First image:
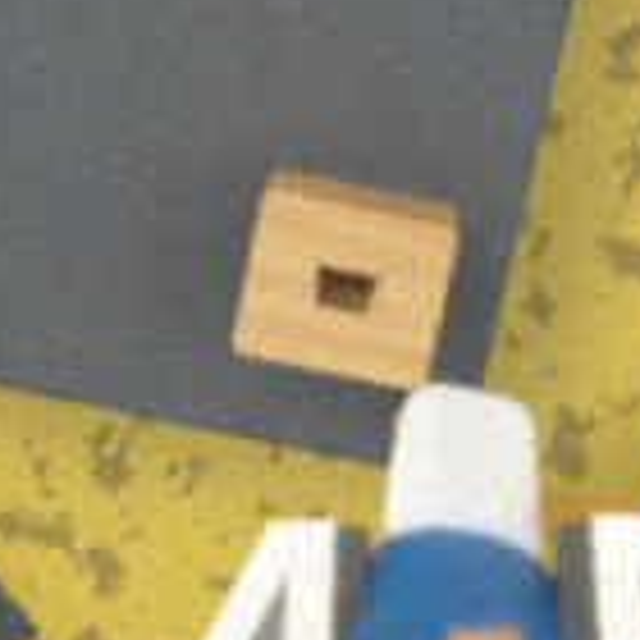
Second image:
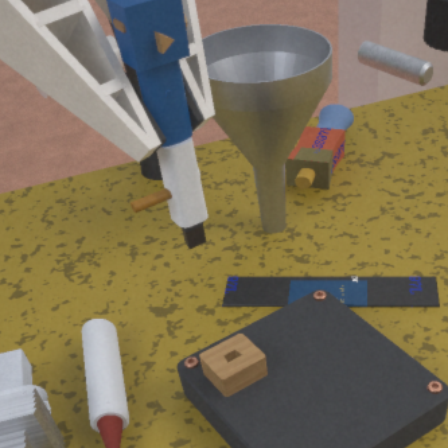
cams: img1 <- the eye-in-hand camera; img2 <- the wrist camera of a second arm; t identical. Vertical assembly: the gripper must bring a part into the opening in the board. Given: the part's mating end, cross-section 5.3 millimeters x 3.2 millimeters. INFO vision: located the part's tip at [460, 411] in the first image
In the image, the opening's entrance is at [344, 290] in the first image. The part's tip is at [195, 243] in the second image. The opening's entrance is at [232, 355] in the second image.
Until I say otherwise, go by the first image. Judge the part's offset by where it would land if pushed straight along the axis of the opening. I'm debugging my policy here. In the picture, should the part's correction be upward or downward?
Downward
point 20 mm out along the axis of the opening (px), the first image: [333, 355]
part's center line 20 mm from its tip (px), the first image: [463, 522]
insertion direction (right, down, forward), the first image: [0.01, -0.22, 0.98]
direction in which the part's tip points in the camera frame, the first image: [0.01, -0.22, 0.98]
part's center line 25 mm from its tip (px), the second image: [175, 150]
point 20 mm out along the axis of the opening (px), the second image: [223, 310]
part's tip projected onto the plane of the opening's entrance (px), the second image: [223, 380]
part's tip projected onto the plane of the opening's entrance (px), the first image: [457, 225]
